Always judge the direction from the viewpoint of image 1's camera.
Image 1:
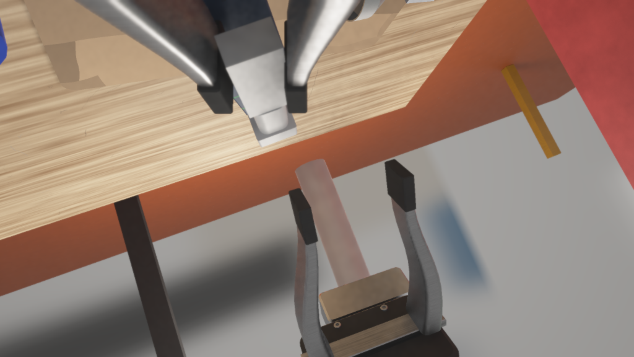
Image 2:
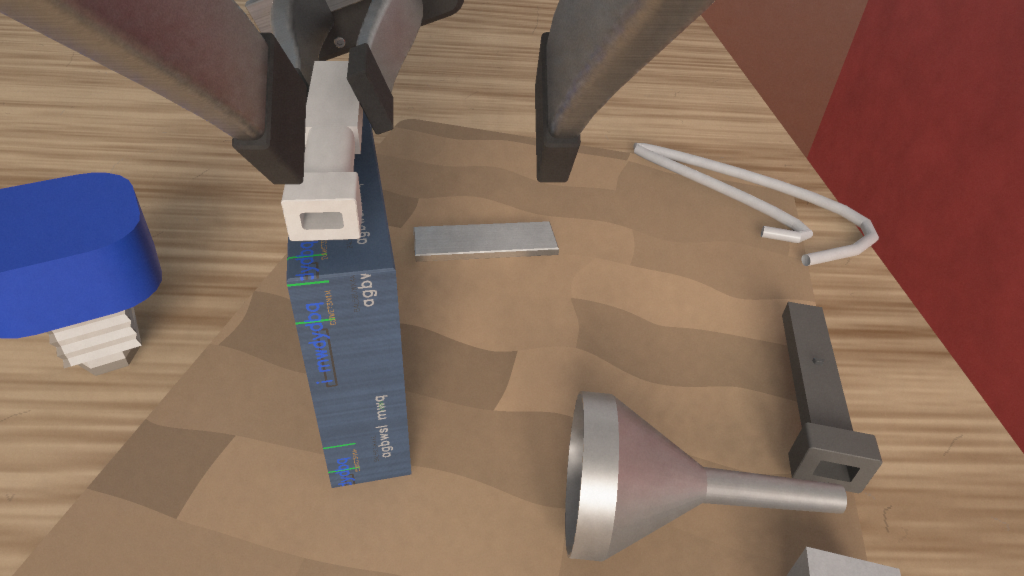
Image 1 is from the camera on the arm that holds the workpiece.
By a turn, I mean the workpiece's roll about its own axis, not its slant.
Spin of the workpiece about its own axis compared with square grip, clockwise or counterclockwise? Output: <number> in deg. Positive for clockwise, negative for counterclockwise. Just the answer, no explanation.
-20
